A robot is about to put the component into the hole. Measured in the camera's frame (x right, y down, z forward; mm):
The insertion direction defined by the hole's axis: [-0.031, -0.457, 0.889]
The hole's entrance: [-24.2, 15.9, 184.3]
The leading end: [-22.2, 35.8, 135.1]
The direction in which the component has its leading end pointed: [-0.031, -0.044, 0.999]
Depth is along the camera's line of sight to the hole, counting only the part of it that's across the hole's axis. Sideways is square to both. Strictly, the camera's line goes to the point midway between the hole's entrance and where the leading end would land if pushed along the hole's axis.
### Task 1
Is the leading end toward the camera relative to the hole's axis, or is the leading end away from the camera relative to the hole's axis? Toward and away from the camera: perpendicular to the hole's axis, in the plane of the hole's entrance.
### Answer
toward
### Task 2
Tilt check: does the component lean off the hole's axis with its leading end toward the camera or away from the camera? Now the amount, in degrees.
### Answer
24.2° away
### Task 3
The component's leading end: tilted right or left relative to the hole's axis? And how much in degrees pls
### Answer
4.5° right
